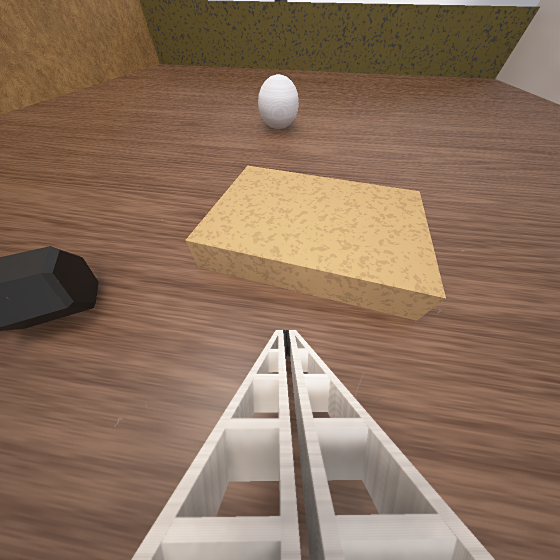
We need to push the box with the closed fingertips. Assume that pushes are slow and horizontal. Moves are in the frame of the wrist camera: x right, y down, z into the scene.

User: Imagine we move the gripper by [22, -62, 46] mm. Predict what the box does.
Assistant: It slides along with almost no turn.
